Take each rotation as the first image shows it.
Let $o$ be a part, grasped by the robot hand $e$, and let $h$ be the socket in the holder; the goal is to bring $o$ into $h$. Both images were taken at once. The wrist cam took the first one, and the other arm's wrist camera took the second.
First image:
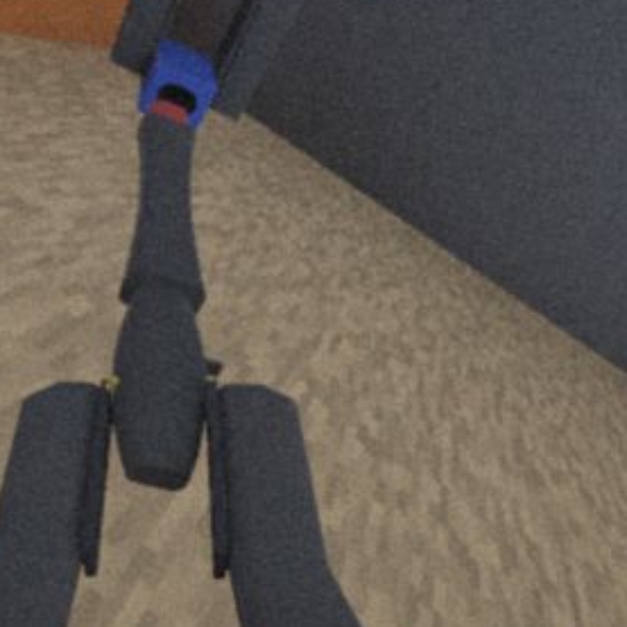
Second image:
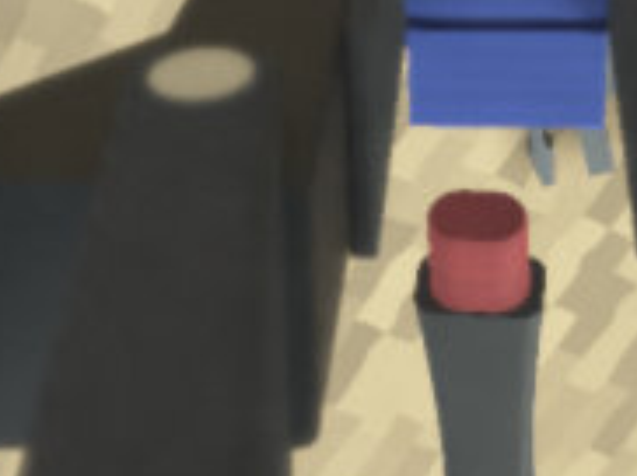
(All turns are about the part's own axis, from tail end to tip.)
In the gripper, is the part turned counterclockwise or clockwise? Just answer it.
Clockwise
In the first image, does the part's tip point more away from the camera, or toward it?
Away
